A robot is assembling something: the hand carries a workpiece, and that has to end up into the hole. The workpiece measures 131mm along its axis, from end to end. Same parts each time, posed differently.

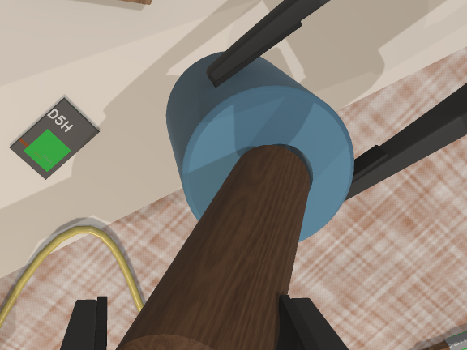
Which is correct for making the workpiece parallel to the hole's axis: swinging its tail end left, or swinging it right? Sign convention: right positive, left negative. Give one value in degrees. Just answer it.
21

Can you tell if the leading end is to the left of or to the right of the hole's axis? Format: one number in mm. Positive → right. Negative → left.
-4.8

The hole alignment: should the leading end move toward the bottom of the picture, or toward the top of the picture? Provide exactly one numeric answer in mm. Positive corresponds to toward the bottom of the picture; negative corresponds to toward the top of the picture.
3.4

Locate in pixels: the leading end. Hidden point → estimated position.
(270, 180)

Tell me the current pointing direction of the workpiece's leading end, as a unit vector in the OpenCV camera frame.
[0.27, -0.23, 0.93]

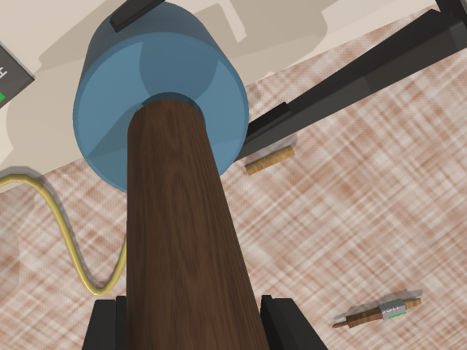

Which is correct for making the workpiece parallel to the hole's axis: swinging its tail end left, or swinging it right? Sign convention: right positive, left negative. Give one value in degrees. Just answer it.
1

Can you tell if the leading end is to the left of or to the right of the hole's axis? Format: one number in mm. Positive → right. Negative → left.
-1.2

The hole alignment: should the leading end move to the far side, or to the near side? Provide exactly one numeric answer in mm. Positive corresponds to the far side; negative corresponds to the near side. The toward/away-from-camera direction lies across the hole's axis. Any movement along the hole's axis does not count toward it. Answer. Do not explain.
2.3

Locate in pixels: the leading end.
(166, 133)

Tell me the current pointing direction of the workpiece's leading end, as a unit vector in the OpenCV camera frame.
[-0.07, -0.40, 0.91]
